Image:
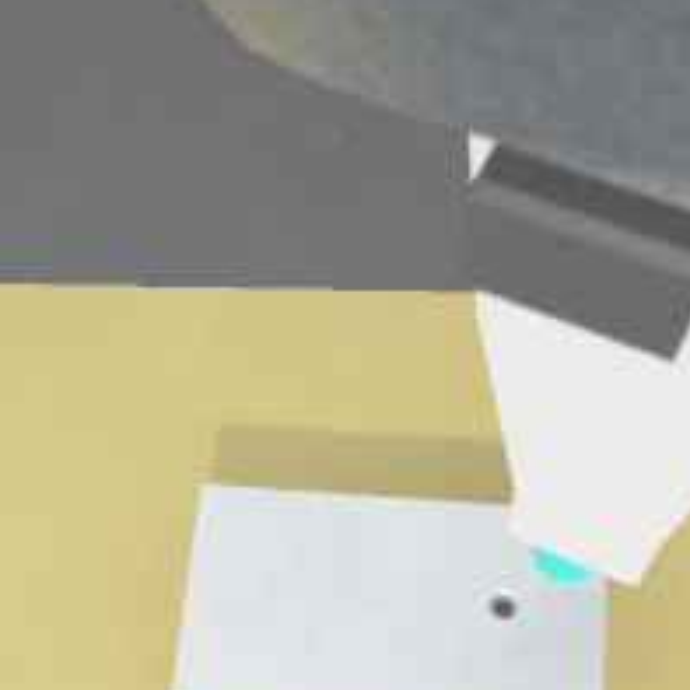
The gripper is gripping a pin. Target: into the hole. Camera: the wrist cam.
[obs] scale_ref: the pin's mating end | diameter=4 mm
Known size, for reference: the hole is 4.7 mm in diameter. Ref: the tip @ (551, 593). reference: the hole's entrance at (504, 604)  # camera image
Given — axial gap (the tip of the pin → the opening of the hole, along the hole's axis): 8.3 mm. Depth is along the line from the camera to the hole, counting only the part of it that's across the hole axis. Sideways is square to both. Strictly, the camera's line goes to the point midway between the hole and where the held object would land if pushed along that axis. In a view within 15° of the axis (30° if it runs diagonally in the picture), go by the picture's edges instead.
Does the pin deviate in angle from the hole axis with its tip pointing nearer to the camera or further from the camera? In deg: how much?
1.7° further

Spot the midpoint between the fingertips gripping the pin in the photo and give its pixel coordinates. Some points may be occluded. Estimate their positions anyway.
(609, 479)

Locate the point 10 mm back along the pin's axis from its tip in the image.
(557, 574)

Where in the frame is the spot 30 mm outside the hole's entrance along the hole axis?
(523, 543)

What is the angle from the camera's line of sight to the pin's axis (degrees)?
21.1

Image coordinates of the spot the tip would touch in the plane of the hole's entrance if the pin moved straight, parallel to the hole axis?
(544, 608)

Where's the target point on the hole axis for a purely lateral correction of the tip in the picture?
(508, 589)
